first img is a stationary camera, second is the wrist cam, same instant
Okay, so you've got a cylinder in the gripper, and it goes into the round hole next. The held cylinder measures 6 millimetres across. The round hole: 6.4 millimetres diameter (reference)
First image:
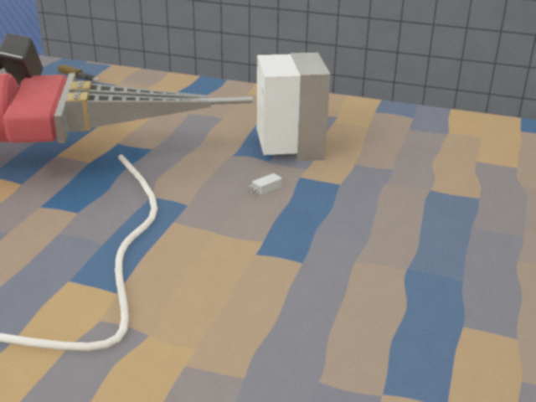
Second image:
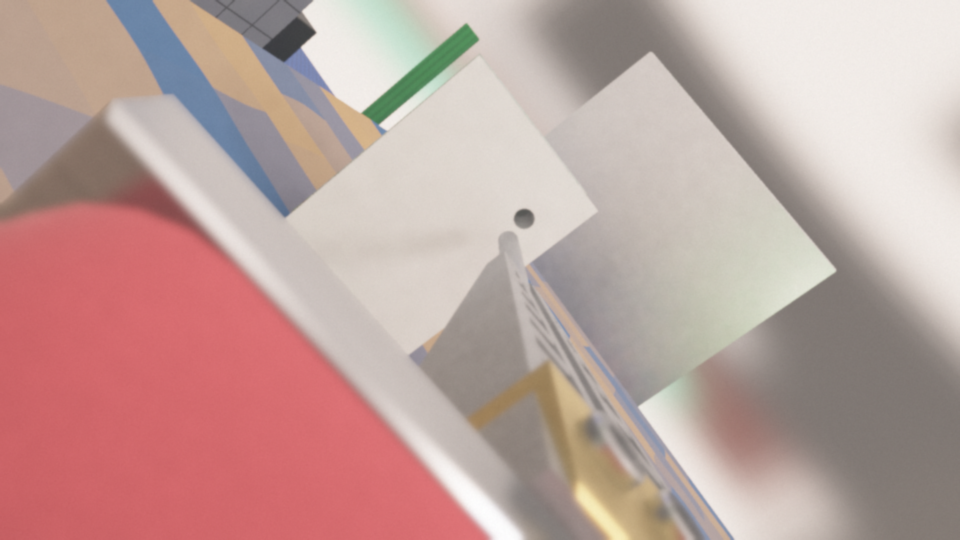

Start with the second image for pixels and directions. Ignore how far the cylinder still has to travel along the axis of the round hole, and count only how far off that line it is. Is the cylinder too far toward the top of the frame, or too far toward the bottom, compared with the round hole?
Too far toward the bottom

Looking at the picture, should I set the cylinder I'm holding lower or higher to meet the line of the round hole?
higher

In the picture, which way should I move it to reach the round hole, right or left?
right

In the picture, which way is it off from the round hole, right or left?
left
